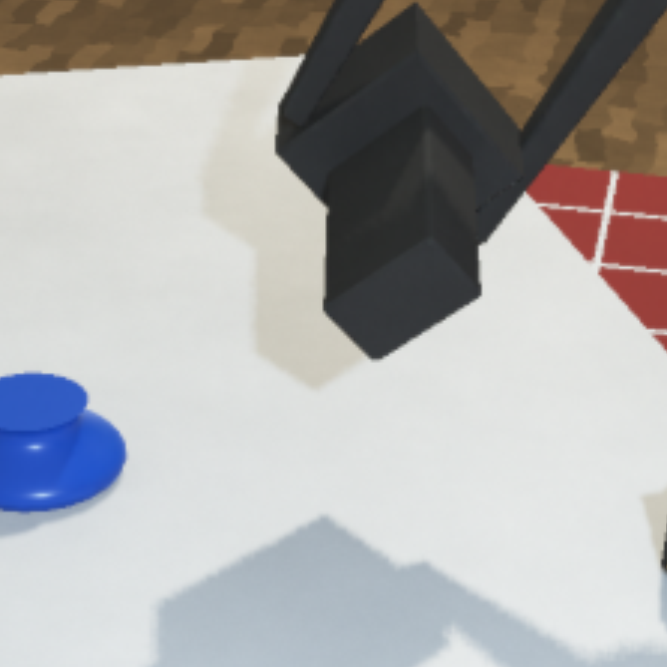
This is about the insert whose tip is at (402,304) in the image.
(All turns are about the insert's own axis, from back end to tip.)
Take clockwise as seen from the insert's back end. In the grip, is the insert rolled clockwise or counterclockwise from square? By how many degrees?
13.7° counterclockwise
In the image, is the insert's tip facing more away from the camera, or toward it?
Toward
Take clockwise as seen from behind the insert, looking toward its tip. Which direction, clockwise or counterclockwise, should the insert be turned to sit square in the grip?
Clockwise
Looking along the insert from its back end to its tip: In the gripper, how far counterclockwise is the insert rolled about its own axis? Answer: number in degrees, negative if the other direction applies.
13.7
